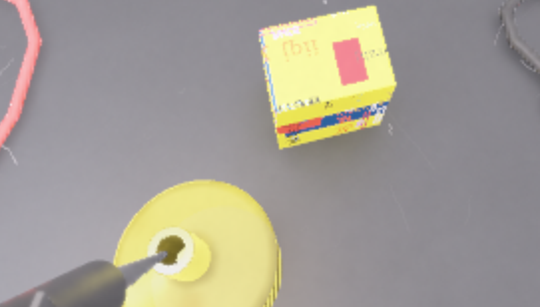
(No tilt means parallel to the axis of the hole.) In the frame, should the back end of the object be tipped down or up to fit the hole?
up
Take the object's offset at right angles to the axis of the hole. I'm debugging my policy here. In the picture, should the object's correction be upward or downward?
Upward
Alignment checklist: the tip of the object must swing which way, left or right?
left
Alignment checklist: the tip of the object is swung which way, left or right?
right
